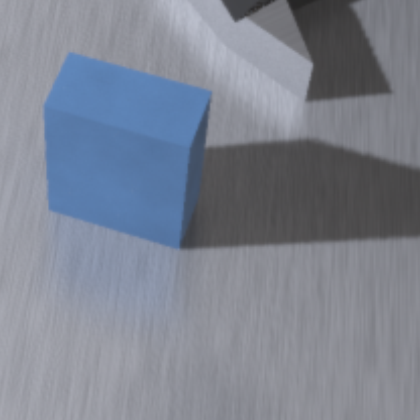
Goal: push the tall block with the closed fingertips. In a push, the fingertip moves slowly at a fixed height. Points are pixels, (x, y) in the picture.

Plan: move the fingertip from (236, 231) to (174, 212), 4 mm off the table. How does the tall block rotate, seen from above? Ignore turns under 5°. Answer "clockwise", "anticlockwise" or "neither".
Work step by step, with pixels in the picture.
In the picture, it goes mostly left.
The center of mass is at (125, 153). Projected to the push's height, it's at (124, 197).
The push's line passes through the center of mass.
Pushing left, through the center of mass, slides it with almost no turn.
Answer: neither
